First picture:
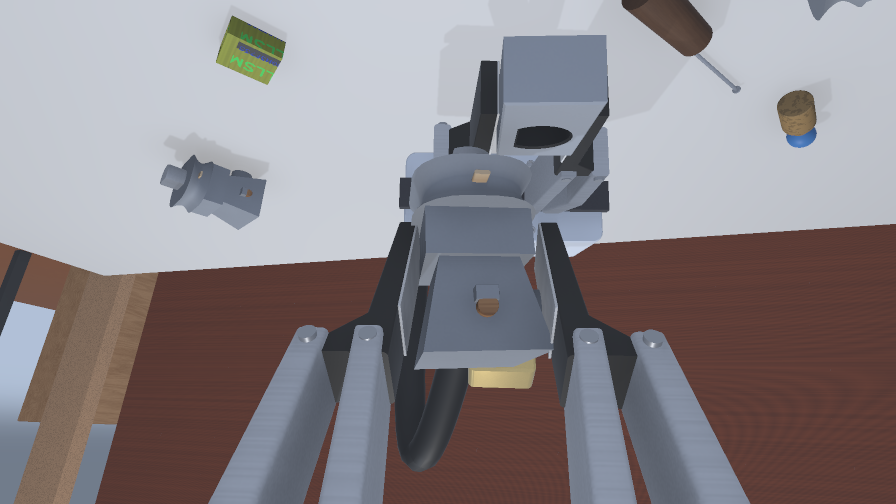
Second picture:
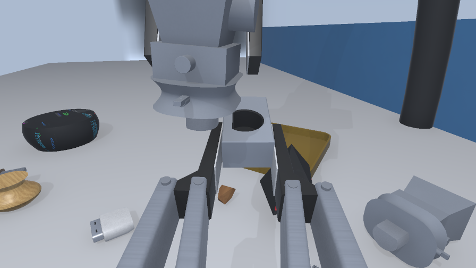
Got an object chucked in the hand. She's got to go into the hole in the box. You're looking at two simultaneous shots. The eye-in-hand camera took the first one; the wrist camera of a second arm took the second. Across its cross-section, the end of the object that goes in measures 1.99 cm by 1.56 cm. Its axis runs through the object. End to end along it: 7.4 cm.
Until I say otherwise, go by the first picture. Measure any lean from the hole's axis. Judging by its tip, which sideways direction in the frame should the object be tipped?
Right
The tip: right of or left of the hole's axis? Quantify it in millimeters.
25.9 mm left
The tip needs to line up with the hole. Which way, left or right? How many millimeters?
25.9 mm right
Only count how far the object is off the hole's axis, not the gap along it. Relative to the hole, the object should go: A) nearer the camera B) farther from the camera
A
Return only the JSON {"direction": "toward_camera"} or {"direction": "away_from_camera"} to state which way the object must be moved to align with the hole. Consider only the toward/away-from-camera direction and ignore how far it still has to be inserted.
{"direction": "toward_camera"}
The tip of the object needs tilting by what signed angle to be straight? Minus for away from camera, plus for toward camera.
+14°
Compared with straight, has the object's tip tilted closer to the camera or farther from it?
Farther from the camera.
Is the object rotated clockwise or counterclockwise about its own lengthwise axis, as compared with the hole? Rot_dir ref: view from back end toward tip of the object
clockwise
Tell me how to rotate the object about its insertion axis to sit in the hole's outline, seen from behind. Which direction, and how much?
Counterclockwise, 11 degrees
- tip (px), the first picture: [465, 160]
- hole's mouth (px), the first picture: [537, 138]
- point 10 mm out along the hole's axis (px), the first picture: [537, 166]
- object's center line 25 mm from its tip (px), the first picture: [468, 221]
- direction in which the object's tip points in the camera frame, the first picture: [-0.04, -0.94, 0.34]
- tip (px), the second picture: [200, 124]
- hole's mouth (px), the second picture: [244, 119]
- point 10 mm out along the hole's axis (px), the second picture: [245, 105]
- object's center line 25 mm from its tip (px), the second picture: [200, 80]
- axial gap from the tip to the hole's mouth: 4.6 mm
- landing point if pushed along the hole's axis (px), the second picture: [201, 130]
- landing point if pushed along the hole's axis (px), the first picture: [465, 148]
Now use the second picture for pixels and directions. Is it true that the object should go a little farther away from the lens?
Yes
